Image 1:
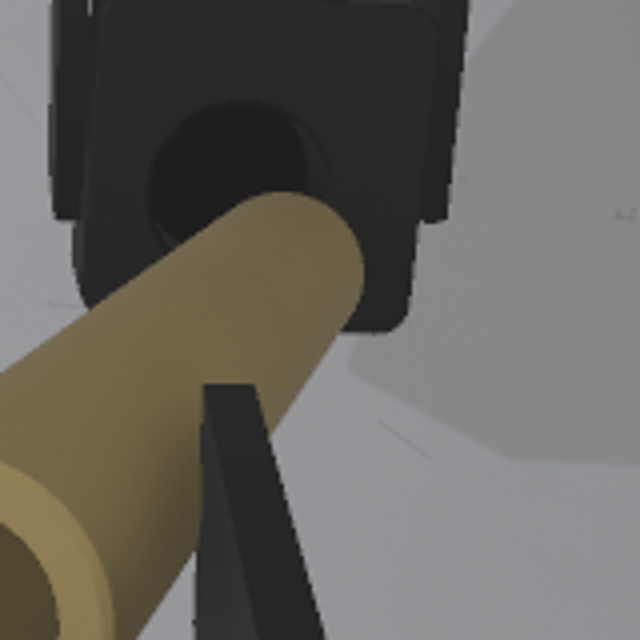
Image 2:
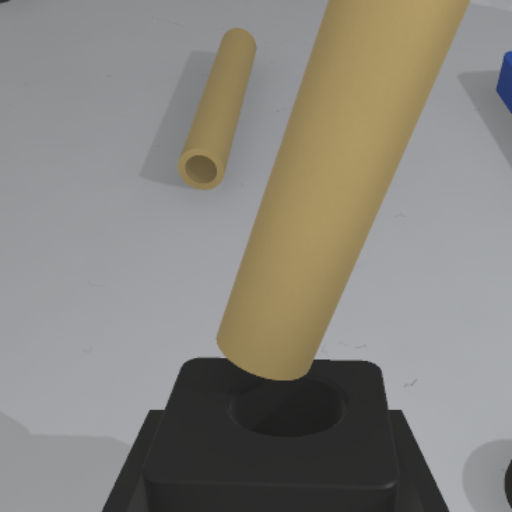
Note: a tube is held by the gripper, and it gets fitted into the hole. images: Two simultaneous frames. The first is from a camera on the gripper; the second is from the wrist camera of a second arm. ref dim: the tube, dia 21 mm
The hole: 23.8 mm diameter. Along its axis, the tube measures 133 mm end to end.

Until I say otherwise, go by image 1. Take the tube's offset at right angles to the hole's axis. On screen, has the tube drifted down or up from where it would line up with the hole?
Down
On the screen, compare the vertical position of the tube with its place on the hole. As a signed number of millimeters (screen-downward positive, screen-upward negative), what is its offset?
+9 mm
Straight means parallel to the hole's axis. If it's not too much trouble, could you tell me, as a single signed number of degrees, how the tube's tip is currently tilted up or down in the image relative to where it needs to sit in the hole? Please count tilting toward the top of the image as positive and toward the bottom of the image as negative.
-4°
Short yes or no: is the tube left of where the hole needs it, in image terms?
No
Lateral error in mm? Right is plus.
5 mm
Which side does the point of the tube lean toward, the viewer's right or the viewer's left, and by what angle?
The viewer's right, 19°
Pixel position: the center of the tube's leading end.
(283, 271)
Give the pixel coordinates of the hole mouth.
(240, 194)
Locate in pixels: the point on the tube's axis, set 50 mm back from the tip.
(208, 348)
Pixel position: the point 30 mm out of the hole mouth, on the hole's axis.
(279, 245)
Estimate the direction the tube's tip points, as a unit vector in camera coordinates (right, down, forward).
[0.28, -0.12, 0.95]
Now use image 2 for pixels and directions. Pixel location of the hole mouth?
(287, 400)
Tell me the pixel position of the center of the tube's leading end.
(263, 349)
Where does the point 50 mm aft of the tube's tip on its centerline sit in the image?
(353, 118)
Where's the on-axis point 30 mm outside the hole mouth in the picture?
(286, 262)
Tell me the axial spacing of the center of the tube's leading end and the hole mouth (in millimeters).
7 mm
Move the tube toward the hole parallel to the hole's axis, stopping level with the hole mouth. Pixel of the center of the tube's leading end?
(264, 379)
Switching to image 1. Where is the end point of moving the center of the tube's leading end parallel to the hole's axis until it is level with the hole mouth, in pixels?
(273, 258)
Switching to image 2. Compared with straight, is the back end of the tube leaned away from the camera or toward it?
Toward the camera
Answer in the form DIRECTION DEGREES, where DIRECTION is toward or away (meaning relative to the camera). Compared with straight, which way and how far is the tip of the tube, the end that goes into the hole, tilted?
away 4
